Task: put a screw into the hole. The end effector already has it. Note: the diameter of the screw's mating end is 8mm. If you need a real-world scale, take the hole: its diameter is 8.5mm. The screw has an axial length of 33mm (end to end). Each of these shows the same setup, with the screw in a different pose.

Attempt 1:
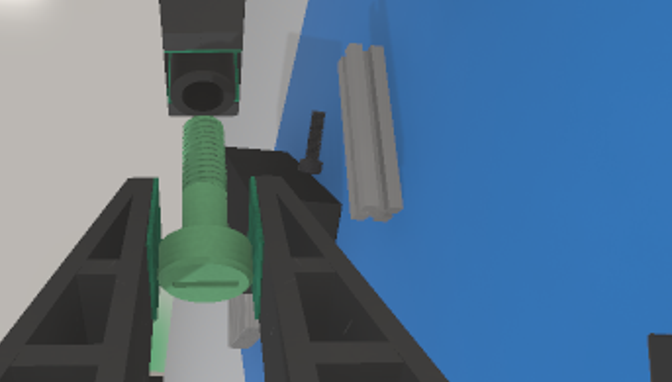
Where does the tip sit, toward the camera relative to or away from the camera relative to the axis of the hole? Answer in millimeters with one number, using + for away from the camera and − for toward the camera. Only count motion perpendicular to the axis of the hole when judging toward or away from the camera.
0.0
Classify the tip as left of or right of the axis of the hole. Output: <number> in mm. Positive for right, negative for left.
0.0
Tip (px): (203, 128)

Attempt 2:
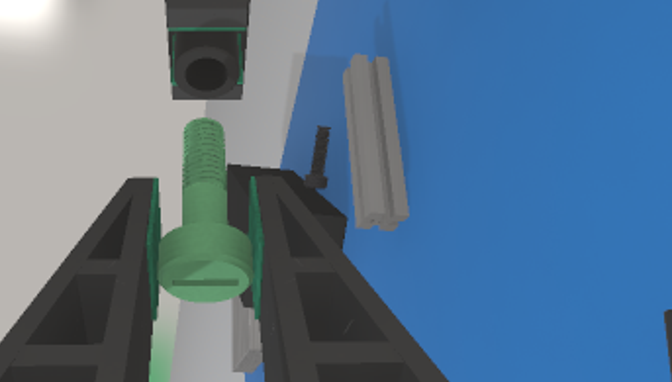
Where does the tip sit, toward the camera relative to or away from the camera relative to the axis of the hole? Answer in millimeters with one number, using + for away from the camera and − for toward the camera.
4.3
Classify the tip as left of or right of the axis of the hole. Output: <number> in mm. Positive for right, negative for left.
-0.5
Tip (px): (203, 131)

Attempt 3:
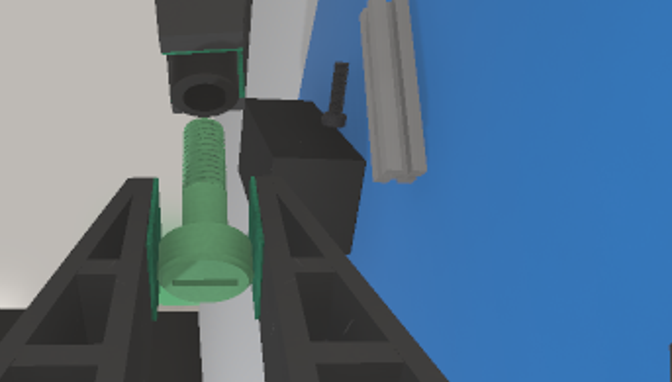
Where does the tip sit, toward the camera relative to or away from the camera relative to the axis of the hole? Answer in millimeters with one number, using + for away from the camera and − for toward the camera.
3.4
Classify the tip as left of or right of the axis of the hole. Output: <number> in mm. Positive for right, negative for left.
-0.3
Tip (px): (203, 131)

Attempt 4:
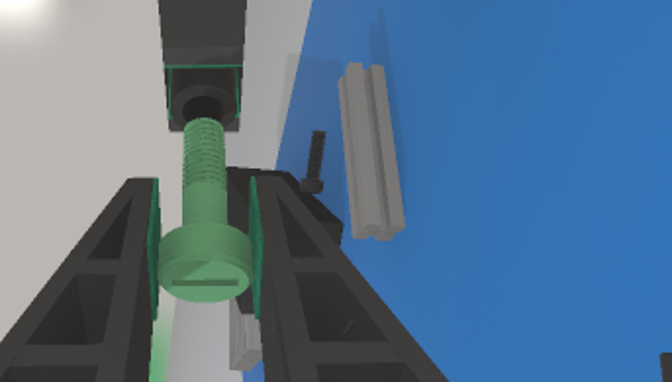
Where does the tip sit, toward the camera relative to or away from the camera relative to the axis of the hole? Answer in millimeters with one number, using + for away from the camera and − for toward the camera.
0.0
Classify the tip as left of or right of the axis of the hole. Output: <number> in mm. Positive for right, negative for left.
0.0
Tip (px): (203, 131)

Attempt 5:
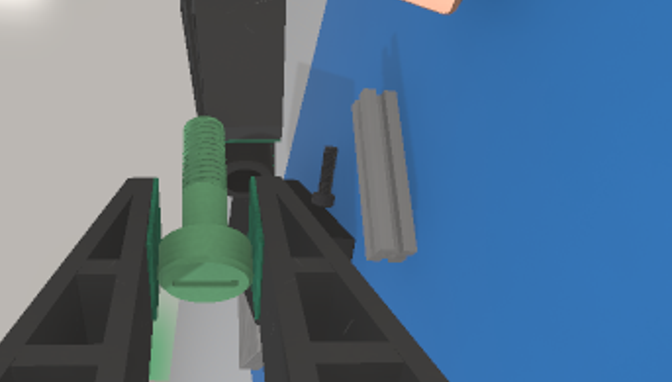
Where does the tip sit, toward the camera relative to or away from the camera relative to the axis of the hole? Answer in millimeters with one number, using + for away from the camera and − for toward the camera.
-18.0
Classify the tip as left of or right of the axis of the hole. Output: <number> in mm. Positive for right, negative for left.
-7.7
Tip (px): (203, 129)

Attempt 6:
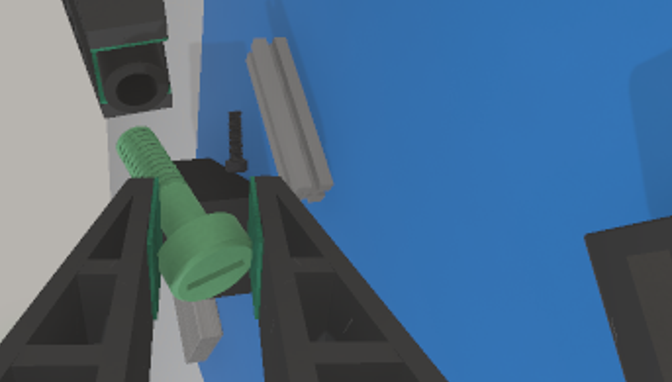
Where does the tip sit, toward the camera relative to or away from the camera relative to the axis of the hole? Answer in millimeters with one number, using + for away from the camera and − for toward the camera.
2.1
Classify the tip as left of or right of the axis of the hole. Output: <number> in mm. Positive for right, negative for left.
-2.7
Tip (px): (134, 140)

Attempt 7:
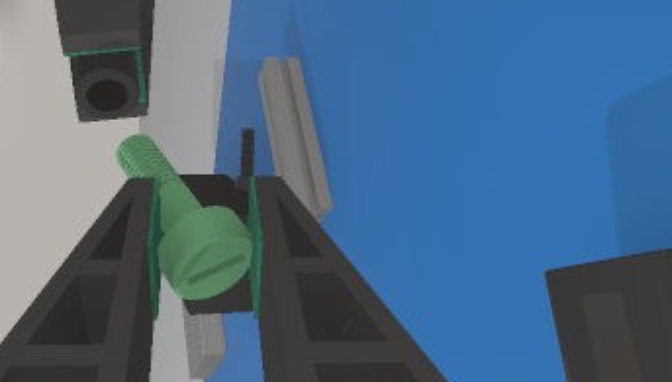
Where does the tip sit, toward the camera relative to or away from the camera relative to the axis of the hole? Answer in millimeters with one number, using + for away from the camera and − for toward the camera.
2.5
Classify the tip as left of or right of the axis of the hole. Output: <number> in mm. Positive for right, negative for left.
4.5
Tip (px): (134, 149)
